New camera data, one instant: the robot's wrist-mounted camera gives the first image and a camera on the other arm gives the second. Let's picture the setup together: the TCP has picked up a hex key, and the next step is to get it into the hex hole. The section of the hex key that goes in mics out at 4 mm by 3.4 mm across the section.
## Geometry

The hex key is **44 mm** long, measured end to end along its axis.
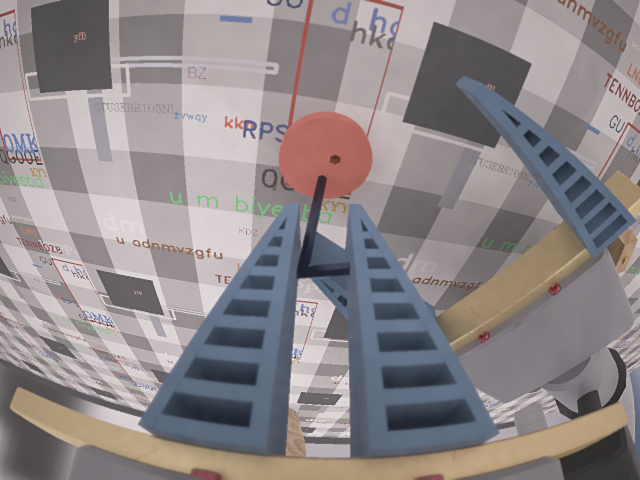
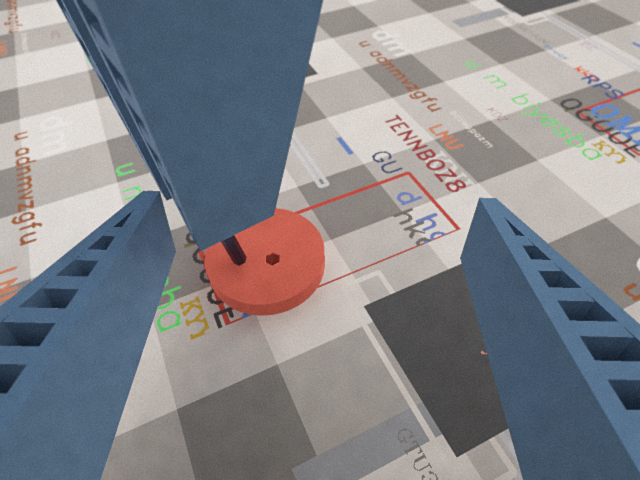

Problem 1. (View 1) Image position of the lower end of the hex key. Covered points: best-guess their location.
x=322, y=178
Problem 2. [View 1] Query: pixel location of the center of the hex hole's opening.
x=335, y=159
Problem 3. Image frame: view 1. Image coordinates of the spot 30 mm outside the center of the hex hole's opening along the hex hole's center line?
x=338, y=211
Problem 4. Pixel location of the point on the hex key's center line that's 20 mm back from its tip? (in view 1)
x=313, y=217
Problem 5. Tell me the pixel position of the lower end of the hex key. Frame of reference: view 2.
x=240, y=260
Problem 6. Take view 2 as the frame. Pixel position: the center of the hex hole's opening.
x=272, y=258
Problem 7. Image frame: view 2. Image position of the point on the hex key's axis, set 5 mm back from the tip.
x=234, y=249
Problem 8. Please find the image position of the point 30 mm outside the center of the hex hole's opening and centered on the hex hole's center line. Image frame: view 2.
x=259, y=180
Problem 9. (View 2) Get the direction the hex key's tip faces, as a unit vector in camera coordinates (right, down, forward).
[0.22, 0.63, 0.75]
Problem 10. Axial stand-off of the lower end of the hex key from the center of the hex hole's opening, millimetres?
0.5 mm
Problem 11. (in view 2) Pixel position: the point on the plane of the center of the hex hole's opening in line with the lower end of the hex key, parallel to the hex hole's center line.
x=240, y=261
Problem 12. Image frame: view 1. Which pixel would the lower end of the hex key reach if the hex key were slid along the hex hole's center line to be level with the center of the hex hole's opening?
x=322, y=177
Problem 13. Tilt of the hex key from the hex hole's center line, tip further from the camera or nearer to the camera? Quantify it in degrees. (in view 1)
7.6° nearer
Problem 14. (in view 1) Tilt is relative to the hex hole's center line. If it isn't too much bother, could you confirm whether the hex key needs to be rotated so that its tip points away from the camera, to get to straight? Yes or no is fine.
Yes
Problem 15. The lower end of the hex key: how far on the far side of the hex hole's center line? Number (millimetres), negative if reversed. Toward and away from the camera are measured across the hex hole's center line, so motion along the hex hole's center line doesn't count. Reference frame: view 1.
7.5
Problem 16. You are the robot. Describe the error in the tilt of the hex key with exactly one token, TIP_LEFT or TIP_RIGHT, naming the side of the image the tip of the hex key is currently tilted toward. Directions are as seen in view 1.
TIP_RIGHT
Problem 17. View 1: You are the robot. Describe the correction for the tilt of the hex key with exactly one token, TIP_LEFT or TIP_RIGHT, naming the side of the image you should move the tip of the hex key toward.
TIP_LEFT
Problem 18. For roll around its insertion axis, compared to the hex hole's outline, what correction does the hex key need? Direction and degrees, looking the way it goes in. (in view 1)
Counterclockwise 7.3°
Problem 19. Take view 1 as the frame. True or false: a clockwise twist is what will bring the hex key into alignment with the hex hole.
False
